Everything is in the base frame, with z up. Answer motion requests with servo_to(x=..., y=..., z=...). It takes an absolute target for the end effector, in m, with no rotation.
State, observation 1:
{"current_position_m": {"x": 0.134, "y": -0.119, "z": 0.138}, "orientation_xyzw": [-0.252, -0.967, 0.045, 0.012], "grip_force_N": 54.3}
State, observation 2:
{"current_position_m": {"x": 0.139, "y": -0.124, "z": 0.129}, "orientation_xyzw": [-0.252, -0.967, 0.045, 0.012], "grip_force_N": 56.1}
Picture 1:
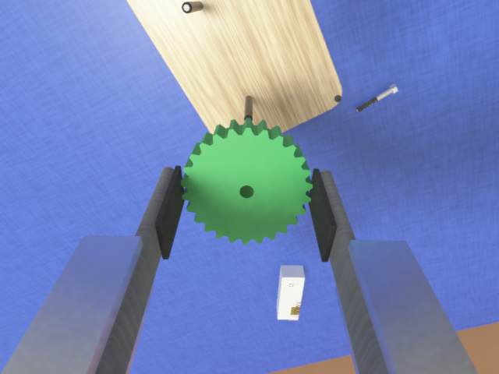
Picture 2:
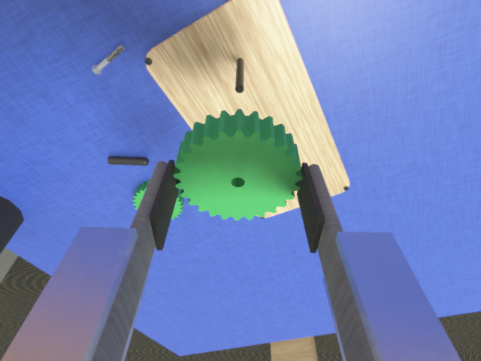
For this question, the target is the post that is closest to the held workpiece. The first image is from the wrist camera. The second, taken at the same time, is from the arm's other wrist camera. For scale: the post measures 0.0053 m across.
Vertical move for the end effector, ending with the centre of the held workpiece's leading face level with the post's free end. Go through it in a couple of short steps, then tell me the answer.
Now at {"x": 0.139, "y": -0.124, "z": 0.129}
Move by {"x": 0.000, "y": 0.000, "z": -0.069}
x: 0.139 + 0.000 = 0.139
y: -0.124 + 0.000 = -0.124
z: 0.129 - 0.069 = 0.060
So: servo_to(x=0.139, y=-0.124, z=0.060)
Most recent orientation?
[-0.252, -0.967, 0.045, 0.012]
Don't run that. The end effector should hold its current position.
servo_to(x=0.139, y=-0.124, z=0.129)
